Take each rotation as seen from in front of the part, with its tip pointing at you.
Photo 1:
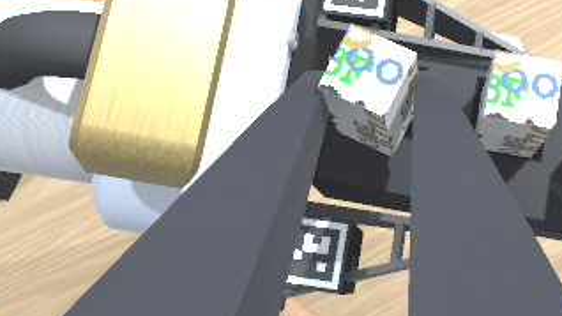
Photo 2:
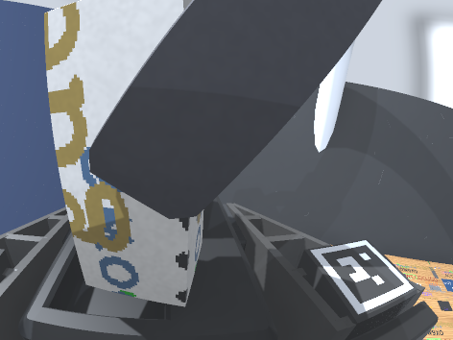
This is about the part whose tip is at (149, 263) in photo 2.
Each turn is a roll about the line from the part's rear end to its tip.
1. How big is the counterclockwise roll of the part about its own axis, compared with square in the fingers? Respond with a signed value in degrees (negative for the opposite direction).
25.4
